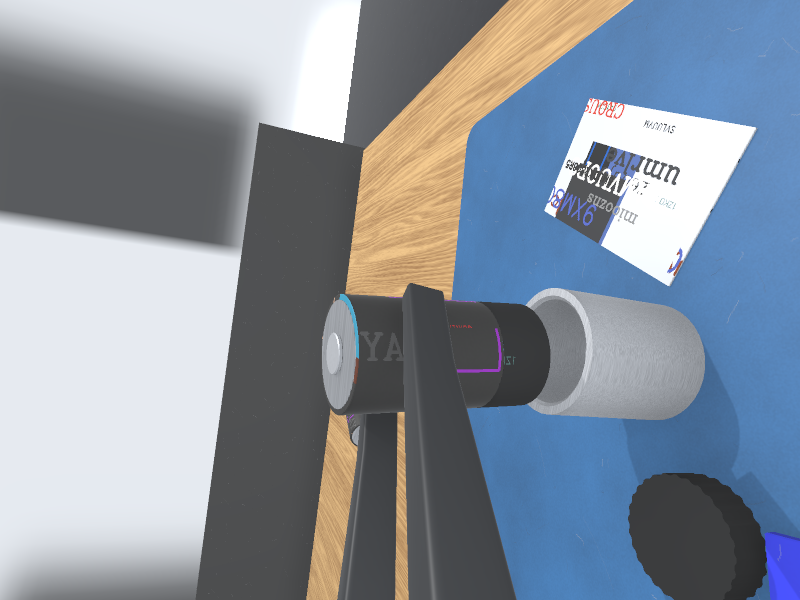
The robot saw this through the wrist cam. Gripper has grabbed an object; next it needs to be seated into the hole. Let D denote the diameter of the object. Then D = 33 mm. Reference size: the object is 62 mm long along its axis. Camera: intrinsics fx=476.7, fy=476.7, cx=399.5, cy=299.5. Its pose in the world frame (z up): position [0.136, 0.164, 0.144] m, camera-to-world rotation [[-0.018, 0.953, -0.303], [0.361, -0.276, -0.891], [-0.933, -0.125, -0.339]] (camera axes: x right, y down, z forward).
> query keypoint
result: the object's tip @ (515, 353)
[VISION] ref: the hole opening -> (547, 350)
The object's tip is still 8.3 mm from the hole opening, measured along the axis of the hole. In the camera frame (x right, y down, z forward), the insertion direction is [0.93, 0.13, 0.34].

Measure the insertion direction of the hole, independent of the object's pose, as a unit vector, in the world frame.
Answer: [0.00, 0.00, -1.00]
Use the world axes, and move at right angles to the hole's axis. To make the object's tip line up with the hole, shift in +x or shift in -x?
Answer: -x
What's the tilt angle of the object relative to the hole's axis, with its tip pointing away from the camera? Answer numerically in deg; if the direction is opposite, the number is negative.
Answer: 5
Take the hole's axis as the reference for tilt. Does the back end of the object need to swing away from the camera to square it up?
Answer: Yes
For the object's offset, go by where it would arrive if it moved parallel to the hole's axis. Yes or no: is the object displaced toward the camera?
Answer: No
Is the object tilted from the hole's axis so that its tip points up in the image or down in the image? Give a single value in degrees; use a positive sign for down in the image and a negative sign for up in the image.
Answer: -5
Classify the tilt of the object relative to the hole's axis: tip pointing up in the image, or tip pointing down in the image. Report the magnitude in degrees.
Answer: up, 5°
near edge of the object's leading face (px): (551, 357)
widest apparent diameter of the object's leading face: 102 px
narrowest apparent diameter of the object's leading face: 65 px
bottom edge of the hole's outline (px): (542, 402)
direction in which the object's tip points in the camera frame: [0.91, 0.05, 0.42]
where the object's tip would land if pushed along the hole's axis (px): (537, 356)
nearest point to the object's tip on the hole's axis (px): (525, 347)
